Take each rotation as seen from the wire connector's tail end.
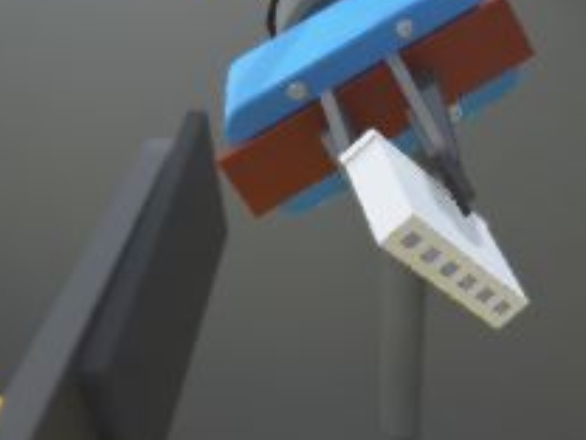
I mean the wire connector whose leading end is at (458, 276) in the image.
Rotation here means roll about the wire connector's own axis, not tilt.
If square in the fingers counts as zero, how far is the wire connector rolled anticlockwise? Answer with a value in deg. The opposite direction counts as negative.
-14

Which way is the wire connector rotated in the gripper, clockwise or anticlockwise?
Clockwise
